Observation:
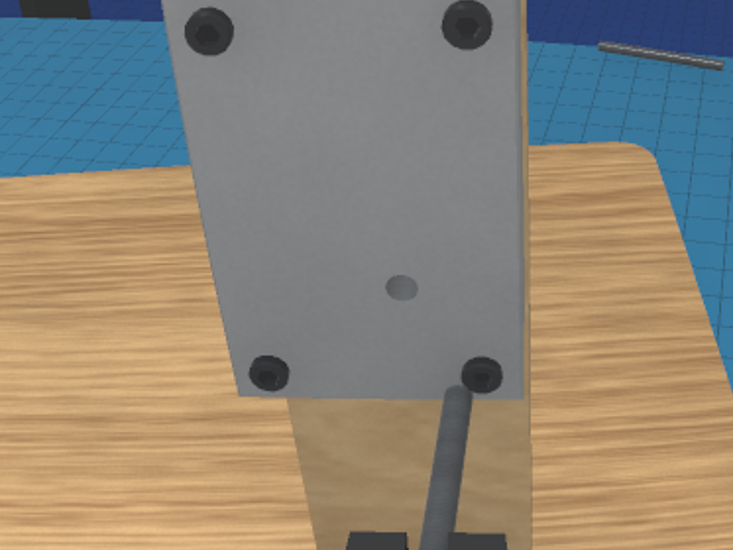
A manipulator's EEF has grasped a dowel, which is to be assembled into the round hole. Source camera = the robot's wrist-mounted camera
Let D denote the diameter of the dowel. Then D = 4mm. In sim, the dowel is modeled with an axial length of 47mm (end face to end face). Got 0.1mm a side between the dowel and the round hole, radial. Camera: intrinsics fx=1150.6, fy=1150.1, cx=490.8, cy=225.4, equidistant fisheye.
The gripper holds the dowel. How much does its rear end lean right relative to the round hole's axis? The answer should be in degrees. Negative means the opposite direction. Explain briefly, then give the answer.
Tip at (458, 396)
20 mm back along its center line: (442, 504)
If it were straight, that would be at (450, 504)
The difference has a component of 8.1 px left
At about 8.03 px/mm, that's 8.1 / 8.03 = 1.0 mm
Its rear end leans asin(1.0 / 20) = 3° that way, so its tip points right
So: -3
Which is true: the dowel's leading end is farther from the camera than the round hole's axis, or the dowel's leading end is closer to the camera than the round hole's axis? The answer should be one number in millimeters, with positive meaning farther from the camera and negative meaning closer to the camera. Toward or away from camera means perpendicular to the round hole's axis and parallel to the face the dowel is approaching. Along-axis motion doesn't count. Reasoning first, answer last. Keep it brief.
Tip at (458, 396), round hole at (401, 288)
Gap along the axis ≈ 0.3 mm
Pushed straight in, it lands at (458, 394)
Its miss has a component of 99.7 px farther from the camera
Scale that way ≈ 5.7 px/mm
Offset = 99.7 / 5.7 = 17.5 mm
So: +17.5
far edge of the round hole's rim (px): (400, 300)
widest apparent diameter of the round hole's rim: 33 px
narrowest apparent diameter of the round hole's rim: 26 px
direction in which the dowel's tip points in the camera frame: [0.08, -0.57, 0.82]
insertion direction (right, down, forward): [0.03, -0.57, 0.82]
